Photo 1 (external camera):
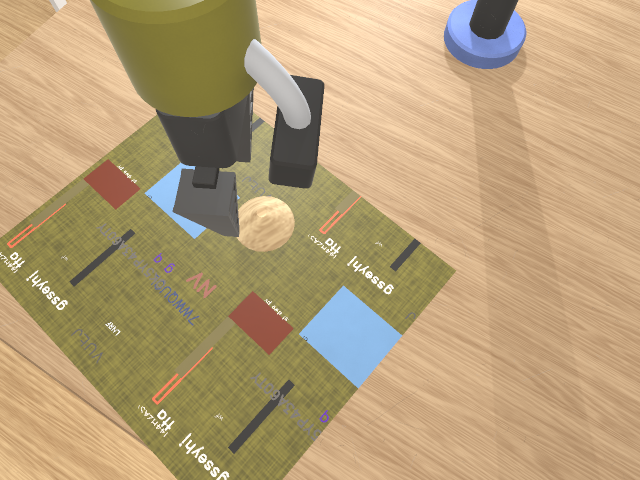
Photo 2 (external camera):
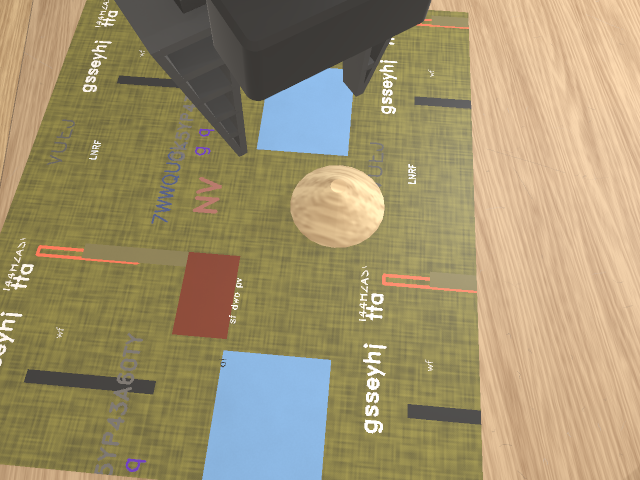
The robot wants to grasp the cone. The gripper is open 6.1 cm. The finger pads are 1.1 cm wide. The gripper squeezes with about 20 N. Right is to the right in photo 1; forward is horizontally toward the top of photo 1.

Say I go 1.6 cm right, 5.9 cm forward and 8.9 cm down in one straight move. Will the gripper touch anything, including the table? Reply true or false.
true
